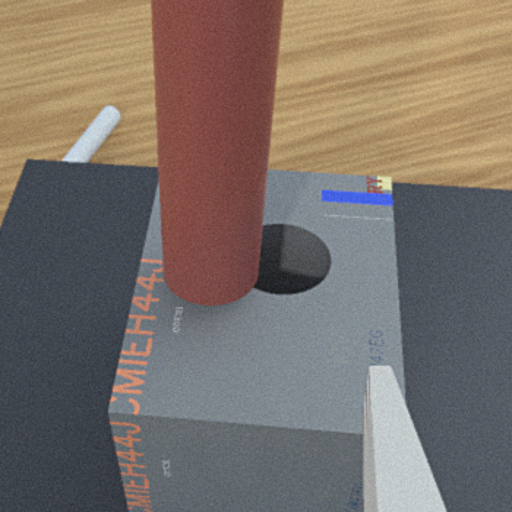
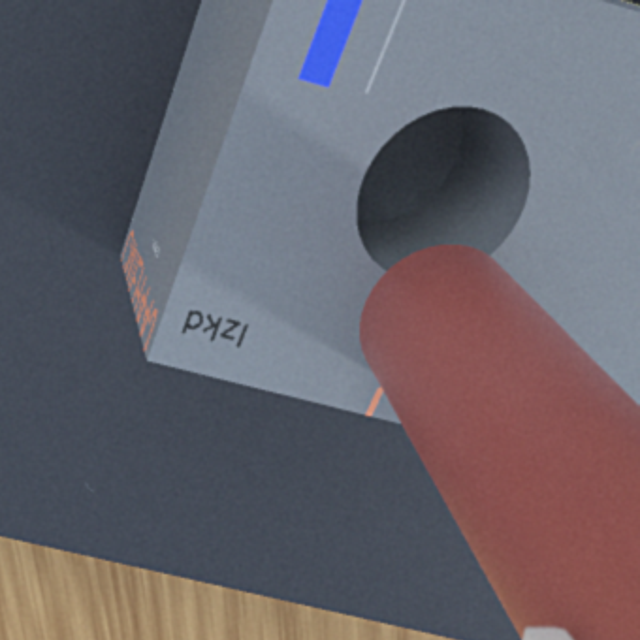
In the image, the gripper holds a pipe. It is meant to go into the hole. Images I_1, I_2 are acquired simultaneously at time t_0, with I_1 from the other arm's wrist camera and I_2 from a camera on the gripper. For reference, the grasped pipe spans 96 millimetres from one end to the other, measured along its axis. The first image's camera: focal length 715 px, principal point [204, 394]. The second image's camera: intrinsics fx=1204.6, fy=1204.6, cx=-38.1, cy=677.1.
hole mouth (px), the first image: [281, 257]
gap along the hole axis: 1 mm
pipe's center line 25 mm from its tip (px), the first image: [213, 169]
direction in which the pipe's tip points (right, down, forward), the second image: [0.07, -0.57, 0.82]
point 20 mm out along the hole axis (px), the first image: [289, 182]
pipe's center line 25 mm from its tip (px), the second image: [488, 390]
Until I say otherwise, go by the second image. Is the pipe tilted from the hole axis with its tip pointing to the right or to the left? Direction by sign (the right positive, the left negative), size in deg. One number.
3
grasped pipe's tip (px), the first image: [210, 271]
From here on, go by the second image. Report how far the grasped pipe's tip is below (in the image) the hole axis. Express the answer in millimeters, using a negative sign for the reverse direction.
16
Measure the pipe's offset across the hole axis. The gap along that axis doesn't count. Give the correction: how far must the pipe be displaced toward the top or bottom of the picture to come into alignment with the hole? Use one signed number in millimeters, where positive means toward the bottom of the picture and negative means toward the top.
-16 mm
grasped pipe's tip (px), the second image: [435, 320]
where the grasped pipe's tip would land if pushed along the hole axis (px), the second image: [434, 318]
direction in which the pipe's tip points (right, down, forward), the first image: [-0.01, 0.61, 0.79]
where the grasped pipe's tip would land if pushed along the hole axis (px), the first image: [210, 273]
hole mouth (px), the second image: [442, 197]
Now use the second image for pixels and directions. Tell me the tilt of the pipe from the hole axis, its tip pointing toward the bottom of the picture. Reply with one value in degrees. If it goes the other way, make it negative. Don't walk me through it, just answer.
1
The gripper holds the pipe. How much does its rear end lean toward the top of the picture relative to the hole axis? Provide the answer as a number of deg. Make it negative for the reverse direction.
1
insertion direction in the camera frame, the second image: [0.03, -0.59, 0.80]
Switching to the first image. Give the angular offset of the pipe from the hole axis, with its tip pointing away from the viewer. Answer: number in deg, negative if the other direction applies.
-3
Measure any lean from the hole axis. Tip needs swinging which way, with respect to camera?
Away from the camera.
